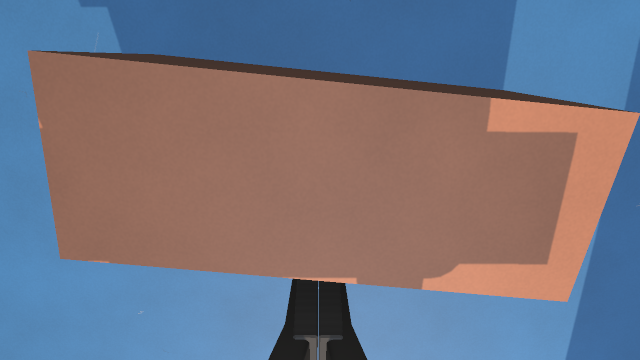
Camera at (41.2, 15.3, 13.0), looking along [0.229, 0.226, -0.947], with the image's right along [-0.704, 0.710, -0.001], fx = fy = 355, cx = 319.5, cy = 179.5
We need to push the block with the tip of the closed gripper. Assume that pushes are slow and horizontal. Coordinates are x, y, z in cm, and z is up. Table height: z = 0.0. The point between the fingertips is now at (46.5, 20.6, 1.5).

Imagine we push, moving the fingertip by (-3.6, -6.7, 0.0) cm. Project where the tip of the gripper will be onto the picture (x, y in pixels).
(246, 64)

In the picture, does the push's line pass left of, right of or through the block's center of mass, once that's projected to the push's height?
Left of it

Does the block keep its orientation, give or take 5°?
No

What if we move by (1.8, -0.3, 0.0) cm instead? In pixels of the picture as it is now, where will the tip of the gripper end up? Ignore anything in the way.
(280, 294)

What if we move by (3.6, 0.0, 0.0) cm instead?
(255, 325)
